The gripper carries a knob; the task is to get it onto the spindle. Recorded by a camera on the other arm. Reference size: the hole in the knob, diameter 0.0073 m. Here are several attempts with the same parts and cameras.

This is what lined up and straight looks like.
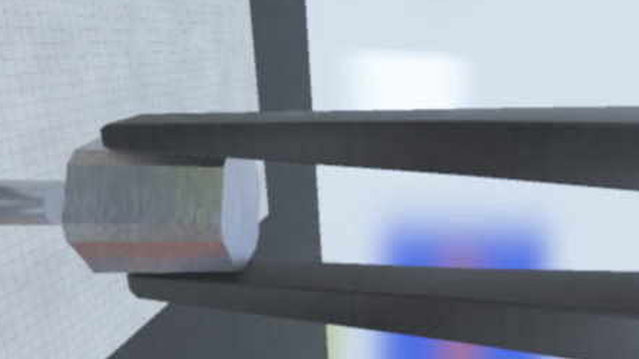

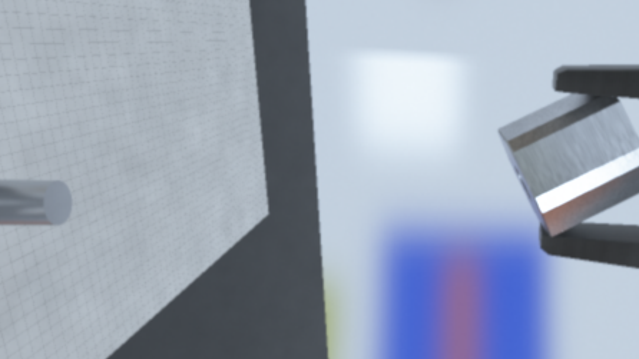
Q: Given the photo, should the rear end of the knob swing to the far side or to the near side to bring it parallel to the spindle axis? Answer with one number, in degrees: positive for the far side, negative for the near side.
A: 8.5

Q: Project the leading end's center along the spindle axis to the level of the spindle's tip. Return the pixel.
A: (53, 174)

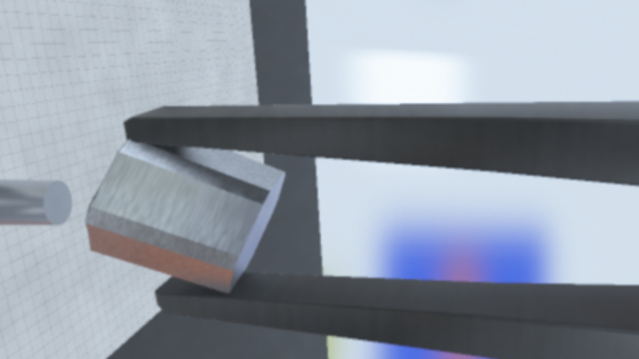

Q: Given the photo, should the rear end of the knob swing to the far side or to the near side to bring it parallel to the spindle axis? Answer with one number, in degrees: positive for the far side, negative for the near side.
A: -7.2

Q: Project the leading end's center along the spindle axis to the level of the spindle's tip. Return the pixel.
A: (56, 183)

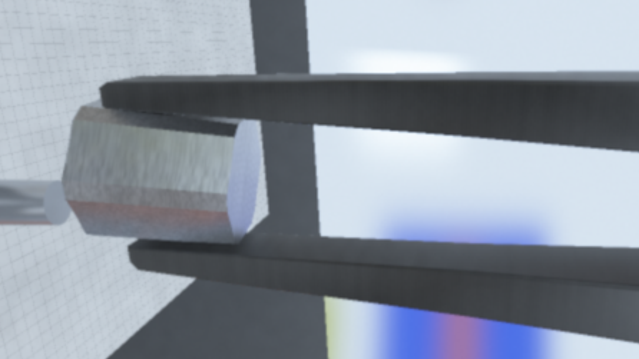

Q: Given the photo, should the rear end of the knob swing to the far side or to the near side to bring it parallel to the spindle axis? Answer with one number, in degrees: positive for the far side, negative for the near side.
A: -3.4

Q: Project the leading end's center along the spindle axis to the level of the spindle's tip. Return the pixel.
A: (49, 163)

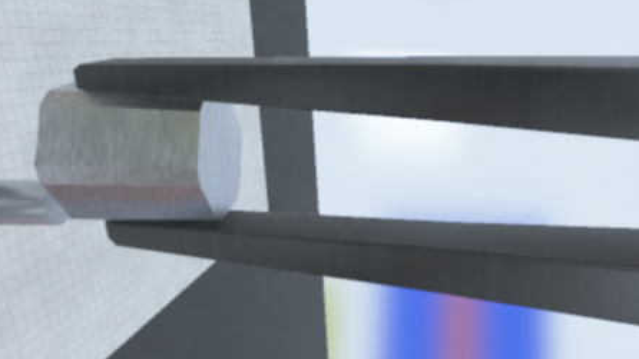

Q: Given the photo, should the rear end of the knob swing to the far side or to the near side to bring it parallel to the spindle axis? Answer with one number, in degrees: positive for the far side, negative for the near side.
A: 0.0

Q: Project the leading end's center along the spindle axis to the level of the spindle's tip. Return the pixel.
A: (57, 148)
